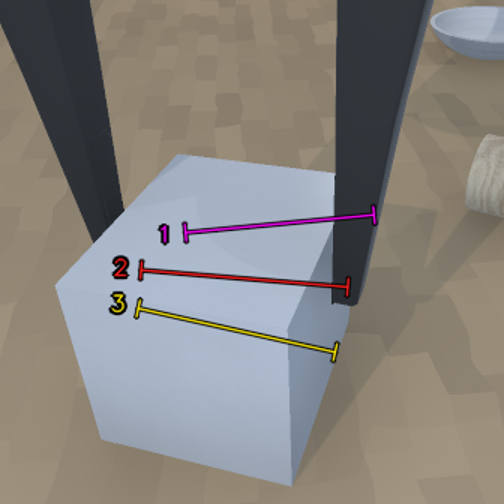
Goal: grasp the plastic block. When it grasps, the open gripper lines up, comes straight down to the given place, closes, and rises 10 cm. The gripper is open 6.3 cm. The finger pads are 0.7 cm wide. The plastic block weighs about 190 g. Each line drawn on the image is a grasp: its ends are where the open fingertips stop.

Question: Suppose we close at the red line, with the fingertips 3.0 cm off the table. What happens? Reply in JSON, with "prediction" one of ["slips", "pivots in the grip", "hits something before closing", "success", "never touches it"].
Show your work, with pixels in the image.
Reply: Open fingertips: (141, 270) and (347, 287)
Way in: clear.
The fingers overlap it by 2.6 cm from their tips.
Width at the pads: 5.7 cm
Once gripped, the pads press on it about 5° from head-on.
Weight: about 190 g
Center of mass: (229, 306), 1.1 cm horizontally from the middle of where it's gripped
The pads can hold that.
Answer: {"prediction": "success"}
